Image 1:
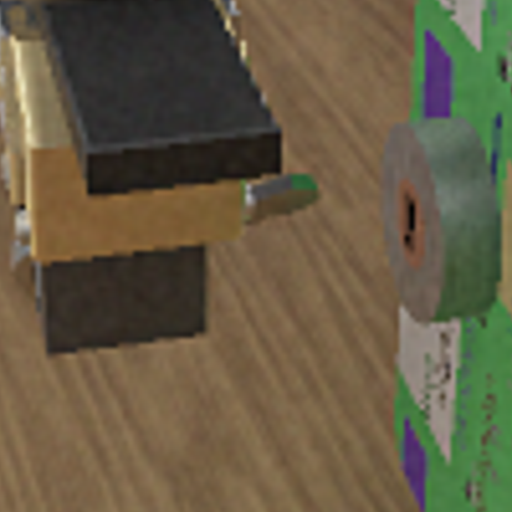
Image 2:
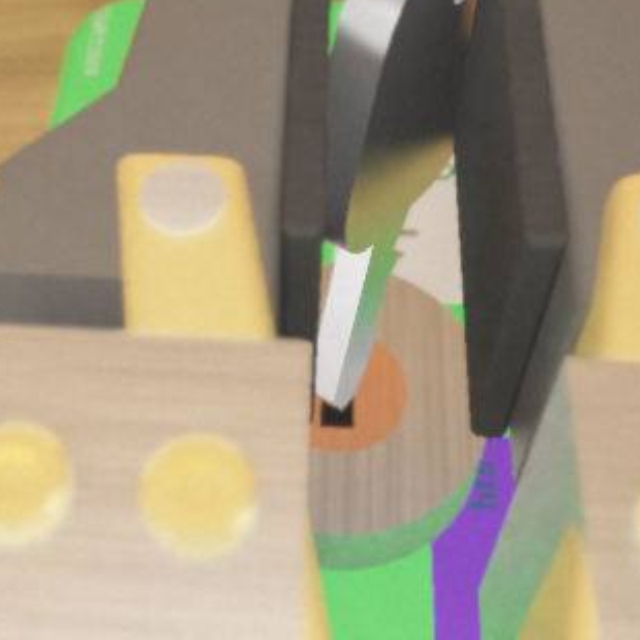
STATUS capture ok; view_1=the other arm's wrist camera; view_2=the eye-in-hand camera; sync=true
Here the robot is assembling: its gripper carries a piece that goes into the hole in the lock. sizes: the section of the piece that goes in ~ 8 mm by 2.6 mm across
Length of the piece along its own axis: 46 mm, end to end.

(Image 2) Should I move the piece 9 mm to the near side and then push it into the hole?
No. That move goes the wrong way. Tilt the piece's rear end 8 degrees left and 20 degrees to the near side, pivoting on its tip. Roll it 29 degrees counterclockwise, as seen from its rear end. Shift the piece 9 mm to the far side. Then guide it straight in.
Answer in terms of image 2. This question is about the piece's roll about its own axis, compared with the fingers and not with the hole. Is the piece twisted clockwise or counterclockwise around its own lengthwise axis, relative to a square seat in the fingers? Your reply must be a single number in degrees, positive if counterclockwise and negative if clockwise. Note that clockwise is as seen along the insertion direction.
-27
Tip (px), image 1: (317, 186)
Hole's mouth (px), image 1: (410, 223)
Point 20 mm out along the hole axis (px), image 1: (281, 239)
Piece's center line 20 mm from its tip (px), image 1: (188, 230)
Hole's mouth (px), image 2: (337, 388)
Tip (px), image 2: (335, 395)
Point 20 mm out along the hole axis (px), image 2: (344, 280)
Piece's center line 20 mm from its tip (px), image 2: (382, 209)
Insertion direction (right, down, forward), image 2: [0.06, 0.64, 0.77]
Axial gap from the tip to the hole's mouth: 15 mm
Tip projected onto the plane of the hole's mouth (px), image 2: (330, 467)
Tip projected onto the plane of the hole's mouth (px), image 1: (414, 175)
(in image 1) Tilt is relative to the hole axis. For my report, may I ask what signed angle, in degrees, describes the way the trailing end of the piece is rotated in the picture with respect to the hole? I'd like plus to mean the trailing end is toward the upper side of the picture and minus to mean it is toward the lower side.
-12°
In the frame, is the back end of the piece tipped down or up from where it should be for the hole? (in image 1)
down
